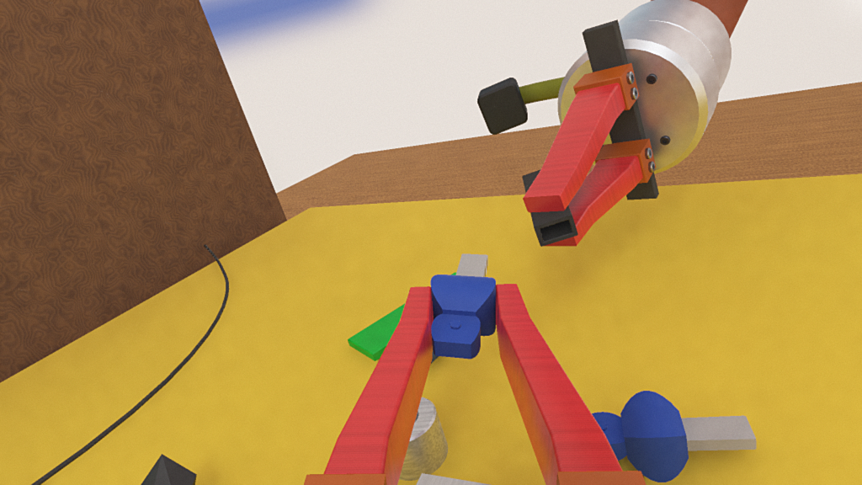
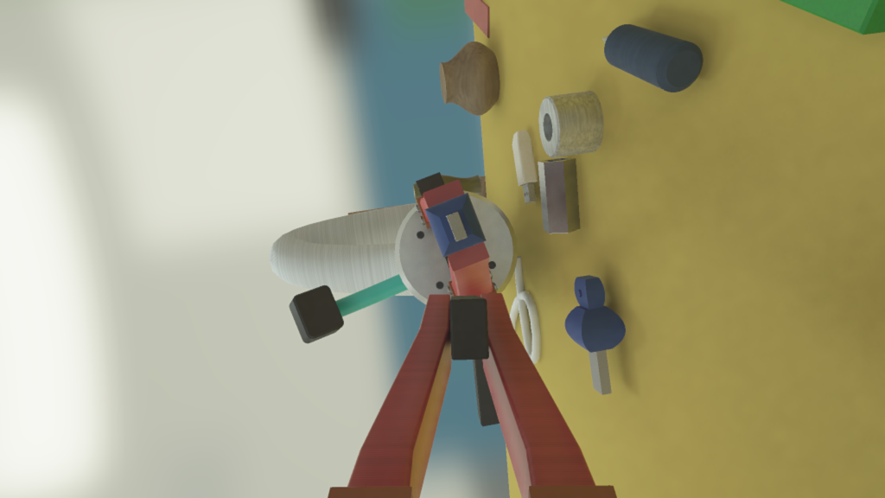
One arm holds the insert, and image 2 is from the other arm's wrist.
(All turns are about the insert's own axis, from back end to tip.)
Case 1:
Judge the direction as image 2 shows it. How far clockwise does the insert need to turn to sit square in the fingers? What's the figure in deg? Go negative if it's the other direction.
-0.2
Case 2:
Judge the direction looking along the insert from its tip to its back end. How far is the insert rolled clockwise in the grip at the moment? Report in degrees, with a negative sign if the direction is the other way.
0.2
